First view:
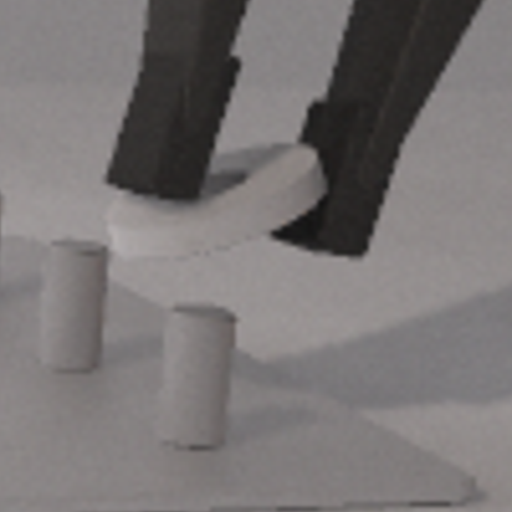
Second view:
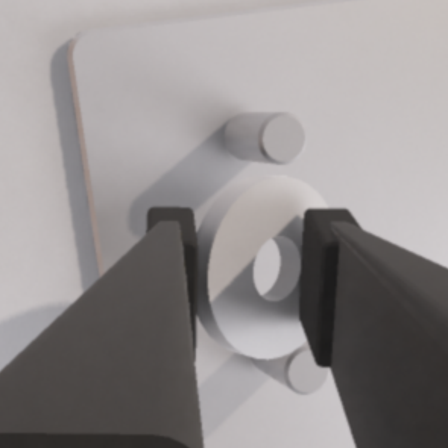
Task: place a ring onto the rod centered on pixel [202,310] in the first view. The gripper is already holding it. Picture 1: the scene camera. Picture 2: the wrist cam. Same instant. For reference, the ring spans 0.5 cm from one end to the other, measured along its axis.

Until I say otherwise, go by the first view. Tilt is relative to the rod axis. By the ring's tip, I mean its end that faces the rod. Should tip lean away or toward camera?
toward
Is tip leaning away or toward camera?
away
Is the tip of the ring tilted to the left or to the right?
The tip is tilted to the right.
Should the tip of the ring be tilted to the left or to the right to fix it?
The tip should be tilted to the left.
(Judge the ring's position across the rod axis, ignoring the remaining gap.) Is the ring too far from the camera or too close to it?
Too far from the camera, by 22.5 mm.
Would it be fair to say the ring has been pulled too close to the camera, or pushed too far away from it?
pushed
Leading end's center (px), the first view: (220, 217)
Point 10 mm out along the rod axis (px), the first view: (208, 237)
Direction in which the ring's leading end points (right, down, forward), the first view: [0.33, 0.90, 0.30]
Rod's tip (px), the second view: (284, 138)
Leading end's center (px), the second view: (257, 265)
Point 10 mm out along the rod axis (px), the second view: (308, 140)
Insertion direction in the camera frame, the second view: [-0.27, -0.16, 0.95]
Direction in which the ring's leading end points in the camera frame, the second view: [-0.61, -0.13, 0.78]
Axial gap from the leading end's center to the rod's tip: 8.6 mm
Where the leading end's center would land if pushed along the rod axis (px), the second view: (238, 258)
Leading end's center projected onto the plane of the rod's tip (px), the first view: (214, 277)
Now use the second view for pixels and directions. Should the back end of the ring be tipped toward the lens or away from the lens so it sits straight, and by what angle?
Toward the lens, 21°
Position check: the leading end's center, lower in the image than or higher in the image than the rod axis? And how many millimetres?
22.2 mm lower
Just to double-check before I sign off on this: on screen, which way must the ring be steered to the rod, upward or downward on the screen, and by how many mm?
Upward, 22.2 mm
